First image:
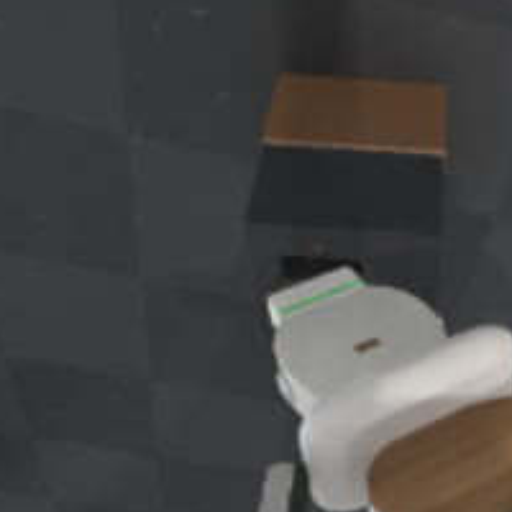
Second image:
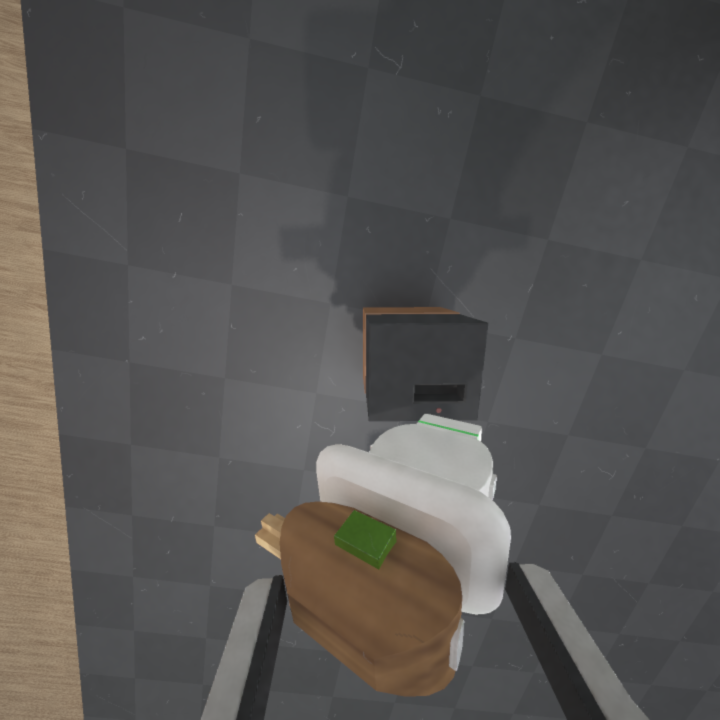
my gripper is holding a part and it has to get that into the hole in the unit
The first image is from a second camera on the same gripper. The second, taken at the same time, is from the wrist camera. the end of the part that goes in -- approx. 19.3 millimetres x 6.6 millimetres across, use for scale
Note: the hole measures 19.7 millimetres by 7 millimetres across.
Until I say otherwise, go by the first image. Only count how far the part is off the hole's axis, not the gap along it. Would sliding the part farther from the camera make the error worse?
No

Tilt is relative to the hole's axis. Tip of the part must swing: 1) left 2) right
2

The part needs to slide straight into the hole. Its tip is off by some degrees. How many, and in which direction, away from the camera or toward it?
12.7 degrees, away from the camera.

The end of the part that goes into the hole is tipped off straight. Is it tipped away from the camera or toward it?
away

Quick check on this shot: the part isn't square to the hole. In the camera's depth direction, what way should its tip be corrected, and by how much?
Toward the camera, 12.7°

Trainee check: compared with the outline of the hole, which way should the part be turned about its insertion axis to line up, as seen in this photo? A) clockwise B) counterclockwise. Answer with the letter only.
A

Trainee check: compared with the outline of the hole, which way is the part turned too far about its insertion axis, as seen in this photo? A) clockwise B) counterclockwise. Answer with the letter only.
B

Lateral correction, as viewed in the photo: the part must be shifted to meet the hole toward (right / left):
Right

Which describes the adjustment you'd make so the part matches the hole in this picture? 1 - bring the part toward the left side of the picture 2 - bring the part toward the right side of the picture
2
